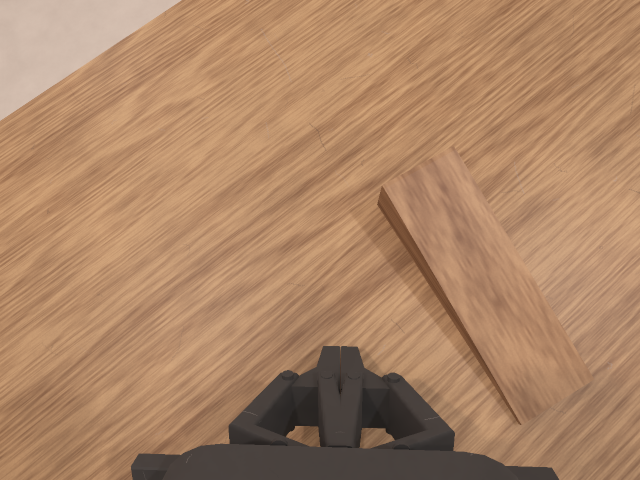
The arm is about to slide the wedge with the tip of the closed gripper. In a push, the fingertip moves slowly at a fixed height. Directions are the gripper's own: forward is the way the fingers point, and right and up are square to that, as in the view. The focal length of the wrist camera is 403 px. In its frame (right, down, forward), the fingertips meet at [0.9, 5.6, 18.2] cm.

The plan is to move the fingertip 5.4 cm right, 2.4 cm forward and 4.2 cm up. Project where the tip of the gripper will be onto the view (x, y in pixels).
[453, 260]

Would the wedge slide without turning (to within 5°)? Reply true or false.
true
